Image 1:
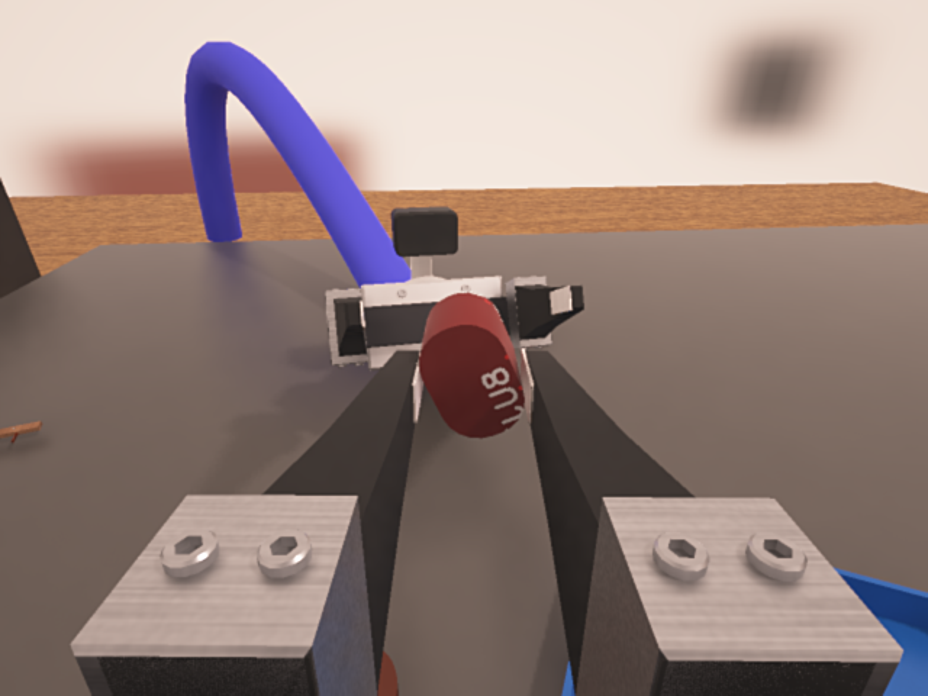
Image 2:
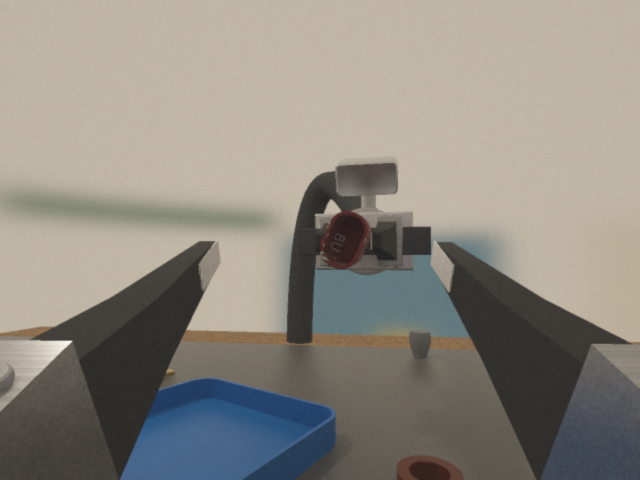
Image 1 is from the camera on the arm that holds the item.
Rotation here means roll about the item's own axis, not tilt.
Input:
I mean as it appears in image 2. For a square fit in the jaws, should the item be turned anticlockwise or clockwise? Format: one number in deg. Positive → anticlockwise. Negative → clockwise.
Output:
+23.9
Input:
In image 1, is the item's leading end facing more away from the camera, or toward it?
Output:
Away
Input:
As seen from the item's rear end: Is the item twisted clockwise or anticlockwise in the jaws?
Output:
Anticlockwise
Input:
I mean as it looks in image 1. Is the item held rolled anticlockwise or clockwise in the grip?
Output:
Anticlockwise
